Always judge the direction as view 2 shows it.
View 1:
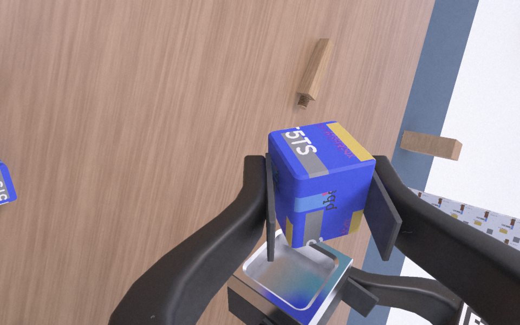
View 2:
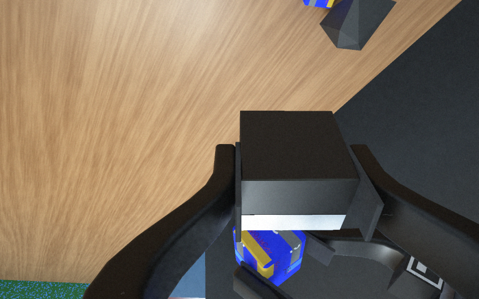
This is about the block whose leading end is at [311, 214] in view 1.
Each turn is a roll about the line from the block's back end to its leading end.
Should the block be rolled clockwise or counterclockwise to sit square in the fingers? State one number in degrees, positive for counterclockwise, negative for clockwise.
17
